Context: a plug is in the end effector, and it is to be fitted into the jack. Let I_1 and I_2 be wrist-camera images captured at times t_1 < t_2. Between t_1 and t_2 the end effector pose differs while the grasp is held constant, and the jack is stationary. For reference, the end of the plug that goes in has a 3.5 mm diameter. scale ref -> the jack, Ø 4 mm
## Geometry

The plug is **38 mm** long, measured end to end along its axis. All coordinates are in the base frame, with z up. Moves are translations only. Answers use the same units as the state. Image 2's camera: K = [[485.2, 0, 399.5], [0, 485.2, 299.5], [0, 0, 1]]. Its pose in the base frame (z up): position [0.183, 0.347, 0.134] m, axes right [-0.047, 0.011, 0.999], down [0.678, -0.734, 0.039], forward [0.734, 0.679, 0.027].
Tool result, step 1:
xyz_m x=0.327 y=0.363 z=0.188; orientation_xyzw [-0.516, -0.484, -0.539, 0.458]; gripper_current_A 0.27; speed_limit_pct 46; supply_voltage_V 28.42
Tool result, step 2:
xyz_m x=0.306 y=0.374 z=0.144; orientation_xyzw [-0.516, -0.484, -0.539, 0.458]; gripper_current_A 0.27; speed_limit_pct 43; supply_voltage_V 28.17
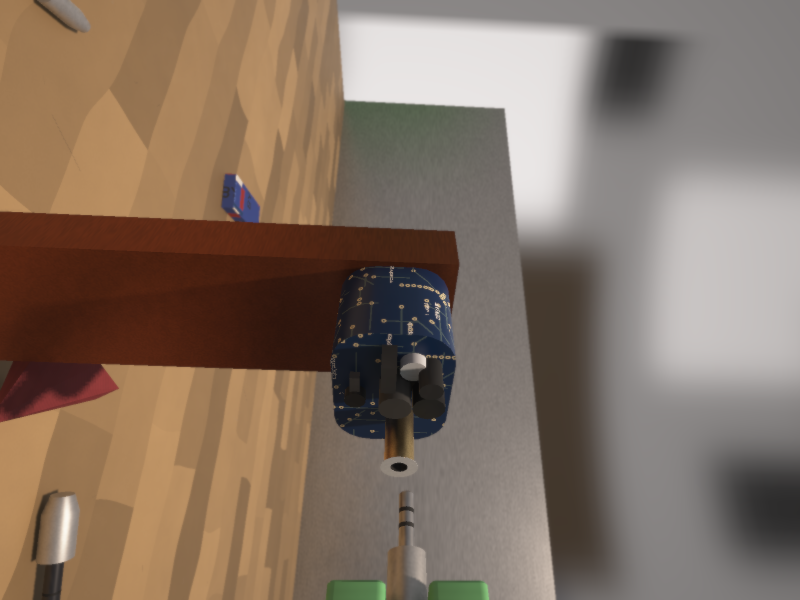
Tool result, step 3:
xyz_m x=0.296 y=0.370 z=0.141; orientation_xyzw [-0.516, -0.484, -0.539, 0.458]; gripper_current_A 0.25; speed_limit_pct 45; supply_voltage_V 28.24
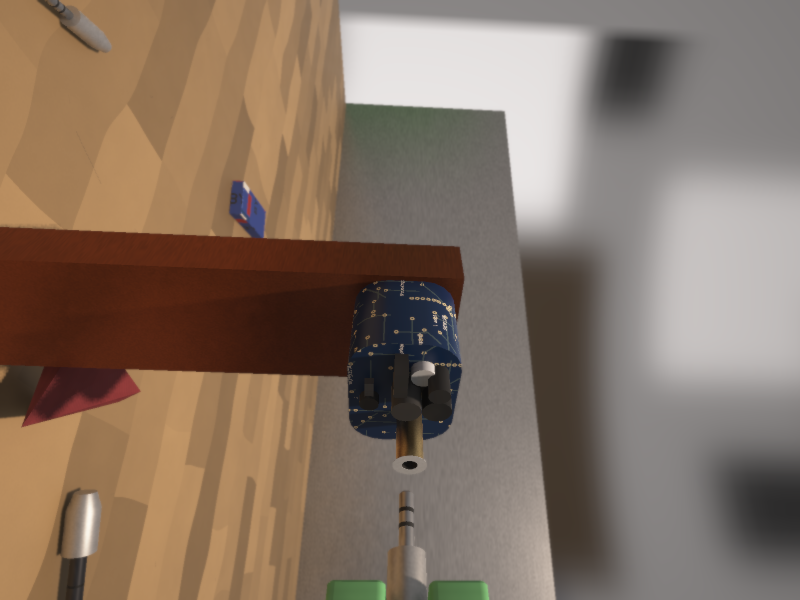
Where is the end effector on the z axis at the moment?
0.141
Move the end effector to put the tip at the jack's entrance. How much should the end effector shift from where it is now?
x=0.001 y=0.007 z=0.001
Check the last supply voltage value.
28.24 V
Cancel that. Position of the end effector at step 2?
x=0.306 y=0.374 z=0.144
